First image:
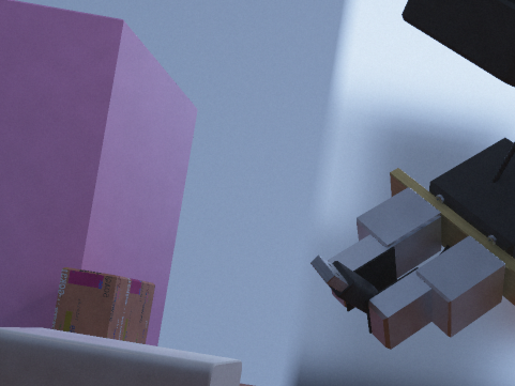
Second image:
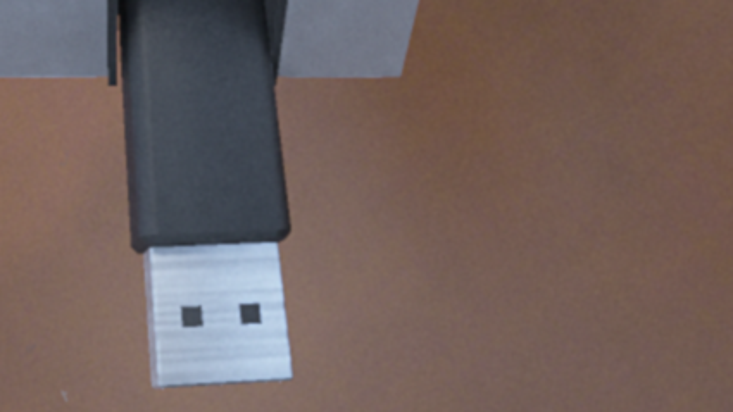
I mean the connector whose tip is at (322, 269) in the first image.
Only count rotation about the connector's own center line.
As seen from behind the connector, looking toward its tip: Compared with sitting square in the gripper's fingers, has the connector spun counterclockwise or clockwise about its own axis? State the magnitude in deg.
counterclockwise, 7 degrees
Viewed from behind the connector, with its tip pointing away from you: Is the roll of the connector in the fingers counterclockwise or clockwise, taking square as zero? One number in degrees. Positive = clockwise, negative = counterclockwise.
-7
